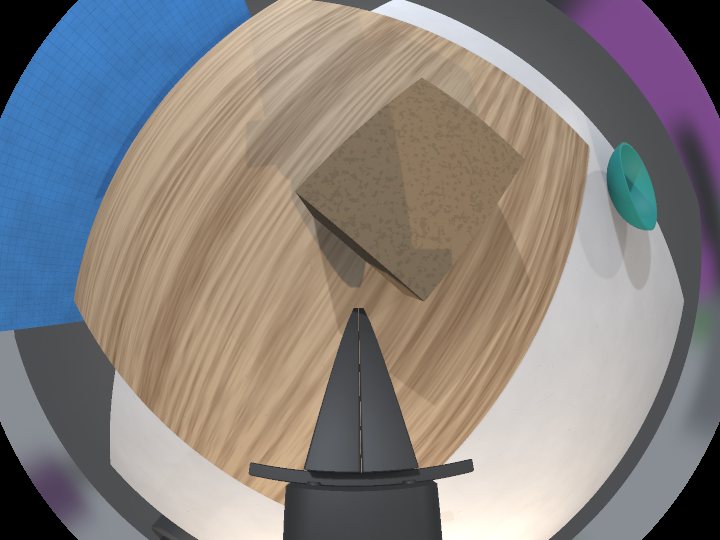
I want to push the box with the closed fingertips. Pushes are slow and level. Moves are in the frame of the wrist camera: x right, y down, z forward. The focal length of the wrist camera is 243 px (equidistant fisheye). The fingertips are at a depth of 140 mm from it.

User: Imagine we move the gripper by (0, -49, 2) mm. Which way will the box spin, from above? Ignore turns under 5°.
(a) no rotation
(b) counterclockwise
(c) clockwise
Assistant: c

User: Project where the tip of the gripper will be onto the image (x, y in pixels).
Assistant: (358, 227)

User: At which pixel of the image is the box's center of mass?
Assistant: (416, 183)

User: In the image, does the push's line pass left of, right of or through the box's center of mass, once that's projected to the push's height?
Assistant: Left of it
